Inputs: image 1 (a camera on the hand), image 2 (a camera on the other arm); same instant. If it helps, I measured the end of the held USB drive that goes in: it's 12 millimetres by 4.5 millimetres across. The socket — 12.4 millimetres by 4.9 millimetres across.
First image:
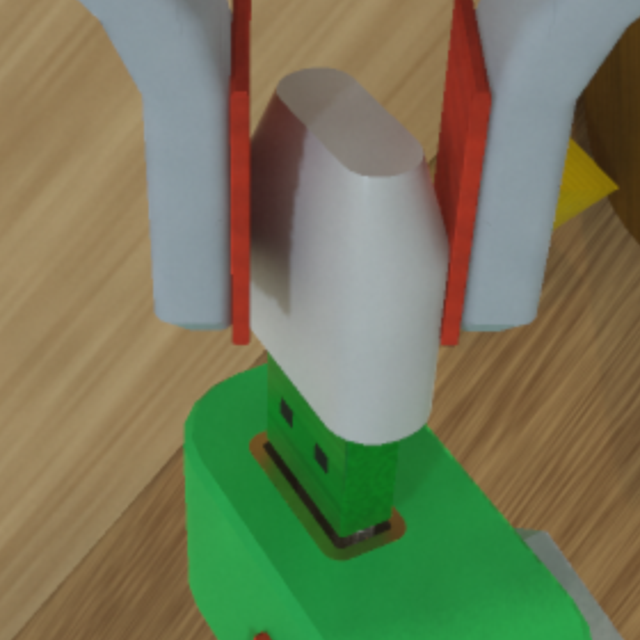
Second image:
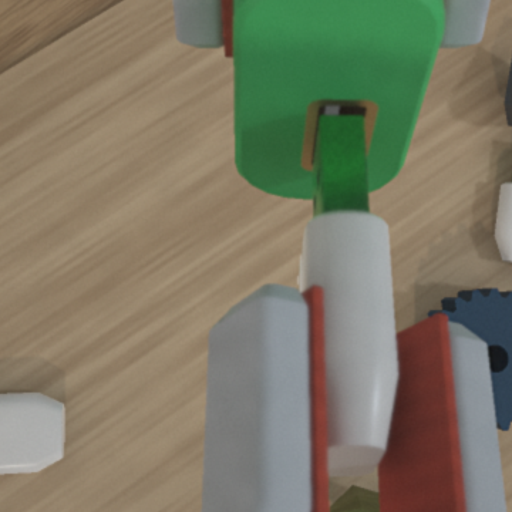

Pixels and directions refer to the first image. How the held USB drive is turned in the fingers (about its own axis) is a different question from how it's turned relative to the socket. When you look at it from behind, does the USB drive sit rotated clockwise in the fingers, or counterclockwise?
counterclockwise

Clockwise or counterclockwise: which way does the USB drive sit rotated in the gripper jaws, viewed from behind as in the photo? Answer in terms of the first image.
Counterclockwise
